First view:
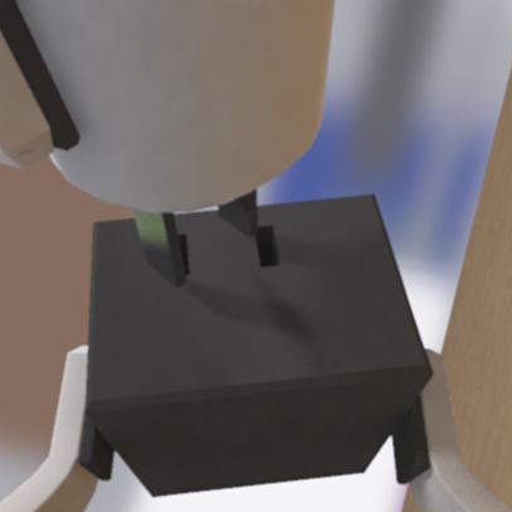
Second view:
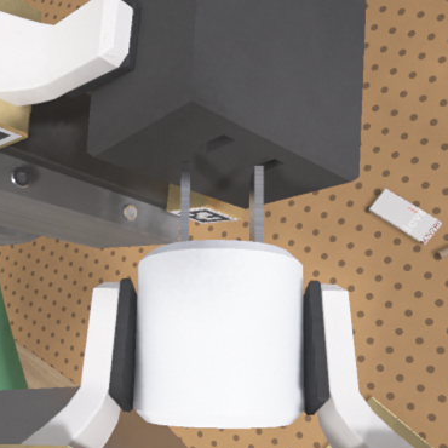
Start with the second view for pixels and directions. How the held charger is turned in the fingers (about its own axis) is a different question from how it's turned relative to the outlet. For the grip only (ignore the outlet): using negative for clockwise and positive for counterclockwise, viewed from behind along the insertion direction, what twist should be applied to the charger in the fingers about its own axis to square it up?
5°
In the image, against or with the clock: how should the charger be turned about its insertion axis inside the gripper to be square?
against the clock
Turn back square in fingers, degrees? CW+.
-5°
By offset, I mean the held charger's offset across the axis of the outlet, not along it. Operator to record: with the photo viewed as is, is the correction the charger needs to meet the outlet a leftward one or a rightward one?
Rightward
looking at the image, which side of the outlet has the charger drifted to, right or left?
left
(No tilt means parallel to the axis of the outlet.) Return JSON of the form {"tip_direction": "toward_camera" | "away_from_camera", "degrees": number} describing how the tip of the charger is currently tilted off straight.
{"tip_direction": "away_from_camera", "degrees": 3}
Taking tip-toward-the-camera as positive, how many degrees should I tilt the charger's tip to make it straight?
3 degrees
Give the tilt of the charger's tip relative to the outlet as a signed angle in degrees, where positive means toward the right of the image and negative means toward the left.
-3°
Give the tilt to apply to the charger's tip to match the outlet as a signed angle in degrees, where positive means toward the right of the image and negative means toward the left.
+3°
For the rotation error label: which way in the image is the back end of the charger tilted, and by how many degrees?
Right, 3°
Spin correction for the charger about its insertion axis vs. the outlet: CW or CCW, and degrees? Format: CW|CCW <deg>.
CW 38
